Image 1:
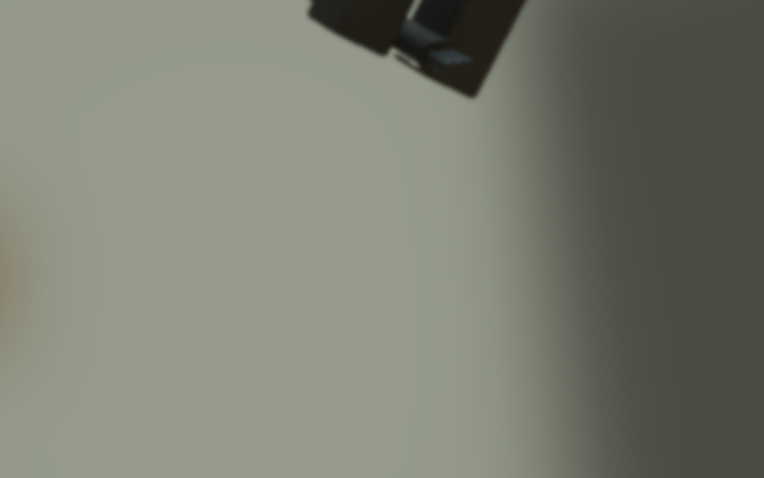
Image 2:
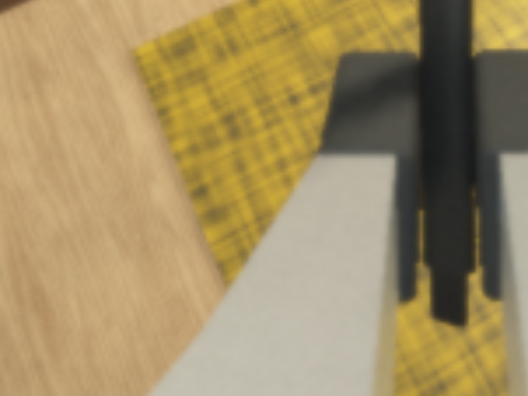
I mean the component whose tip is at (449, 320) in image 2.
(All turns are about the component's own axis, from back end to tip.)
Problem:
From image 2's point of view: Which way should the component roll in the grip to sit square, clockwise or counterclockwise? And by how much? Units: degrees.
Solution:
30° counterclockwise
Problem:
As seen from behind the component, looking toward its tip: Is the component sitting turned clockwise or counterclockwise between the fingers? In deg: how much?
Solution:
30° clockwise
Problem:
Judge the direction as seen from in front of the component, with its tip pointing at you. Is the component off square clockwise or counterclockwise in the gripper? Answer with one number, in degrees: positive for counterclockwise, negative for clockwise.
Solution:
30
